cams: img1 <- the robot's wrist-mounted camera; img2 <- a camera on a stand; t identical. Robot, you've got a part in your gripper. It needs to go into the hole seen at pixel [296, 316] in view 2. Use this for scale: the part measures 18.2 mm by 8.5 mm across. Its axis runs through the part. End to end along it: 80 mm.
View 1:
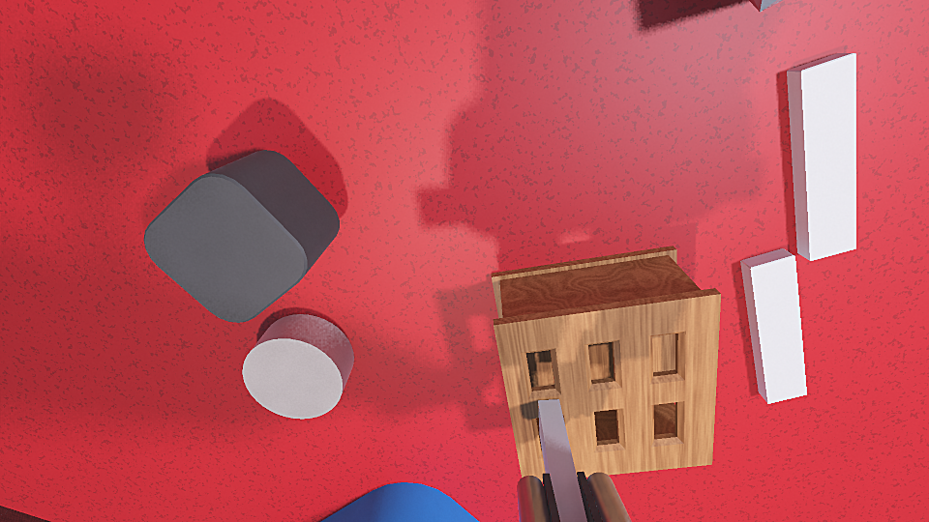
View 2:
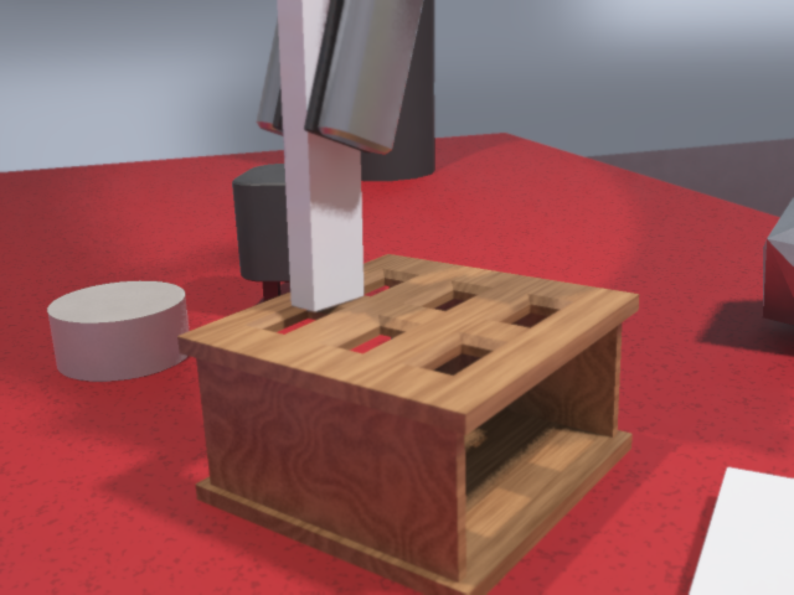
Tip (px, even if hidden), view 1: (549, 417)
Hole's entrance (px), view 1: (550, 437)
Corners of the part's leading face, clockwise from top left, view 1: (538, 400), (558, 399), (559, 433), (540, 433)
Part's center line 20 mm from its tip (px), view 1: (556, 454)
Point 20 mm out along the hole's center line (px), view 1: (557, 477)
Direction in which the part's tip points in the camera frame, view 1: [0.04, -0.38, 0.93]
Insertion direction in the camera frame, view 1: [0.03, -0.41, 0.91]
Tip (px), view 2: (328, 301)
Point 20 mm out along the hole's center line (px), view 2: (290, 239)
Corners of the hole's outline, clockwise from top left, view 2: (255, 324), (307, 302), (334, 308), (283, 330)
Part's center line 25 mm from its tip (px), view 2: (324, 207)
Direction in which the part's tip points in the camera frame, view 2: [0.01, 0.96, 0.28]
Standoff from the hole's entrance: 0.5 mm
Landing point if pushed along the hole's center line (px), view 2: (328, 303)
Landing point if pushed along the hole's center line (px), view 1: (548, 416)
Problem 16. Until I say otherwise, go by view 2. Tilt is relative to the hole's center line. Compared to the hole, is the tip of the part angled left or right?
Left.
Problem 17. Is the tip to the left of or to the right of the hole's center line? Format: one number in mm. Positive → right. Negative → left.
8.5
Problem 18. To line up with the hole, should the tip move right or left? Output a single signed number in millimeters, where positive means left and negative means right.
8.5
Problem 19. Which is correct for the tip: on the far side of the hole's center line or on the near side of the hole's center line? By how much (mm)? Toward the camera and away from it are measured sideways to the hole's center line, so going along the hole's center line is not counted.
8.3 mm to the far side
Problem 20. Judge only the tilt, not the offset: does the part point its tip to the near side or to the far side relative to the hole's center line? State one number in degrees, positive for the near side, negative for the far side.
2
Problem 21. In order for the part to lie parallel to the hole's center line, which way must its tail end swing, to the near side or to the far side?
Near side
